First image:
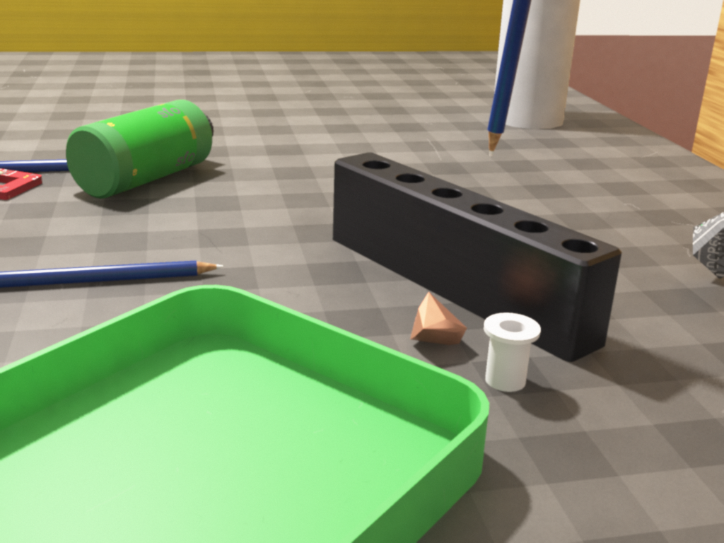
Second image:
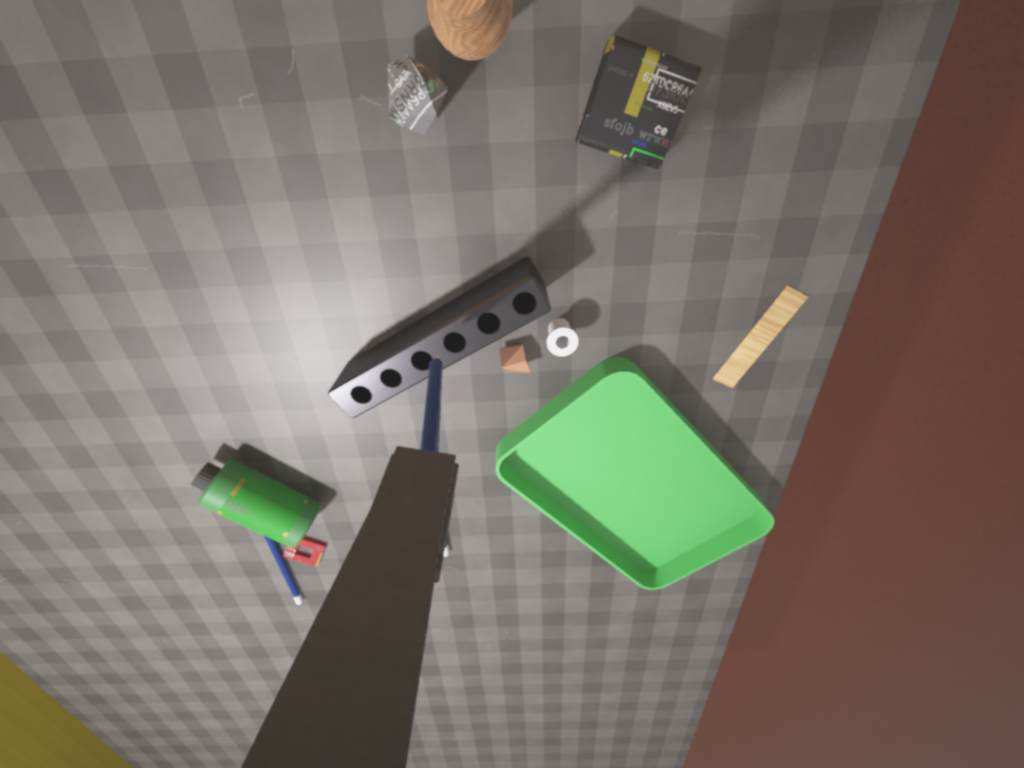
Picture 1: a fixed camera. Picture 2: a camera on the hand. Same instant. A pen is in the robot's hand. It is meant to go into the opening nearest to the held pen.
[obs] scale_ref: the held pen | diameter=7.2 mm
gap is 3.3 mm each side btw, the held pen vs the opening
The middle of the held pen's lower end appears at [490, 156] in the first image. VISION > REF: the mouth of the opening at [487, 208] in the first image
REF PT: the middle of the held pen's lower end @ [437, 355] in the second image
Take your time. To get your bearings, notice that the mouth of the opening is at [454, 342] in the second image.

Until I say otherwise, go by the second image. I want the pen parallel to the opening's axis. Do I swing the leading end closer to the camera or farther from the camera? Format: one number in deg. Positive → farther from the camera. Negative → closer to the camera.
-5.1
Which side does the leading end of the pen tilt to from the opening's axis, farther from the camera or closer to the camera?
Farther
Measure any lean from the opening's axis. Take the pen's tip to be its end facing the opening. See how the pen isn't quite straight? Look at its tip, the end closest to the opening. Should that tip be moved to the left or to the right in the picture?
Right
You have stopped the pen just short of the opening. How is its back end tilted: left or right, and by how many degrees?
Right, 4.7°
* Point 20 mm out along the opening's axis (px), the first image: [491, 164]
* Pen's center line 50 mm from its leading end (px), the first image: [513, 41]
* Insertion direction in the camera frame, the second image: [0.00, -0.51, 0.86]
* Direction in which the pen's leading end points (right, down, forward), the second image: [-0.10, -0.46, 0.88]
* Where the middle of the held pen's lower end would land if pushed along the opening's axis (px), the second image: [441, 340]
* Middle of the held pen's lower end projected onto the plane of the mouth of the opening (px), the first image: [485, 202]
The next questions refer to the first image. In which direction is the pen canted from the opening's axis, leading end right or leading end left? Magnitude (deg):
Left, 5.2°
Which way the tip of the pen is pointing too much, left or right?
It points too much to the left.
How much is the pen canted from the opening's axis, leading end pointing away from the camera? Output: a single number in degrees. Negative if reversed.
4.6
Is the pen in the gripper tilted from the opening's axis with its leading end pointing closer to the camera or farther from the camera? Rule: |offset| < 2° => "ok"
Farther
